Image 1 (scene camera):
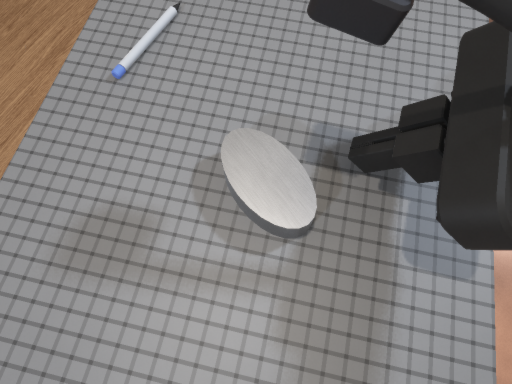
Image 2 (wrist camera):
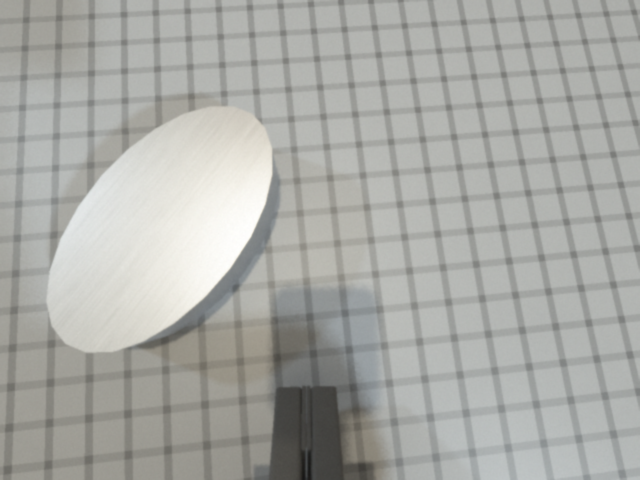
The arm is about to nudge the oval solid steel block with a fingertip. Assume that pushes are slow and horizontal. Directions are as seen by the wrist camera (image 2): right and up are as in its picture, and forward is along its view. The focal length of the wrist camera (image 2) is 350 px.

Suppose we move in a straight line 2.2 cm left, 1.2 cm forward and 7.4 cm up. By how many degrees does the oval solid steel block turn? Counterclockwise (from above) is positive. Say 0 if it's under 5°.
29
